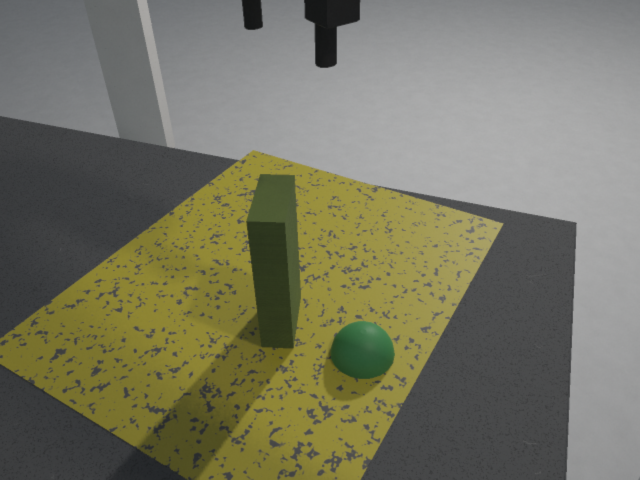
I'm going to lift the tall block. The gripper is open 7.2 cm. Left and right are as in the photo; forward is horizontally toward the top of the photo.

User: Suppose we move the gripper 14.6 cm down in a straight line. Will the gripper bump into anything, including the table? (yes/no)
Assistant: no
